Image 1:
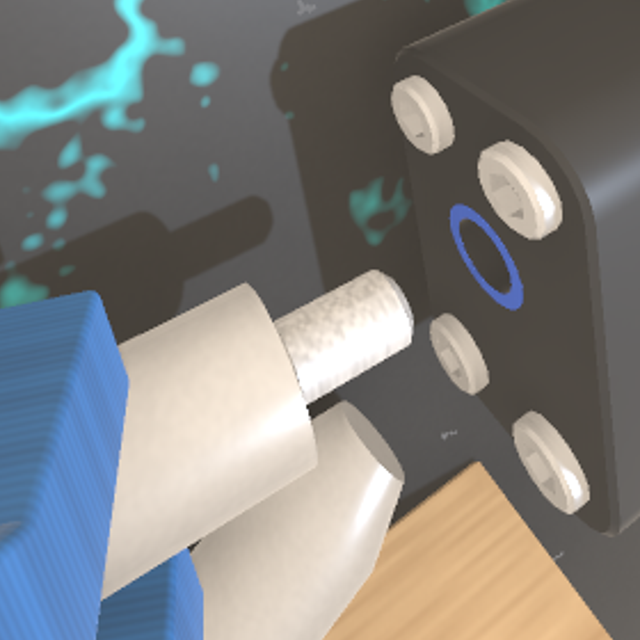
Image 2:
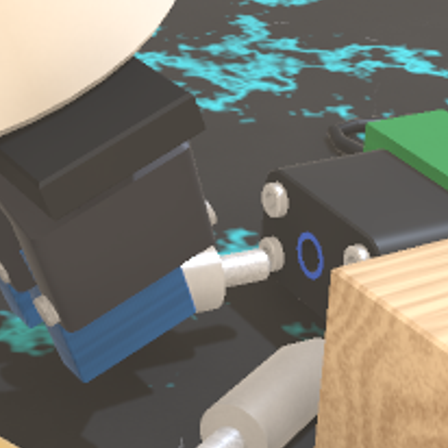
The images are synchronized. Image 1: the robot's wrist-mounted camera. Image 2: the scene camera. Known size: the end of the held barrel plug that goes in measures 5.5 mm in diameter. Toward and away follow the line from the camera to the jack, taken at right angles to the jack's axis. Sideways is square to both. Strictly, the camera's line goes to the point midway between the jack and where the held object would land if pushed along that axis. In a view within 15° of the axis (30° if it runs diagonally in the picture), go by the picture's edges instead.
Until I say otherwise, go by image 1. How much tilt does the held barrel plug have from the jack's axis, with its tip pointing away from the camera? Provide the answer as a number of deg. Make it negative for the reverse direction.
2
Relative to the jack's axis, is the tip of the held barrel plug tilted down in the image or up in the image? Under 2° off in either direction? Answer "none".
none
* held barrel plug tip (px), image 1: [398, 301]
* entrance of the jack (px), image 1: [484, 255]
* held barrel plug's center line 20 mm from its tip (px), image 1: [162, 432]
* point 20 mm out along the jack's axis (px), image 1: [276, 380]
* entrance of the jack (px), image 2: [310, 255]
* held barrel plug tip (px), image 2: [265, 263]
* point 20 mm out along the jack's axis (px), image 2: [211, 277]
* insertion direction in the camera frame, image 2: [0.86, -0.23, 0.46]
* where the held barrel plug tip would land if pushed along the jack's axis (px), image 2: [308, 254]
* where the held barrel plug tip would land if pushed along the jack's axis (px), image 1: [484, 250]
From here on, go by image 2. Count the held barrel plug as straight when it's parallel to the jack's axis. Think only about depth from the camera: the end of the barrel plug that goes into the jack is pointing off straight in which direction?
Toward the camera
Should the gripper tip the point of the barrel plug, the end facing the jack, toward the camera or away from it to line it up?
Away from it
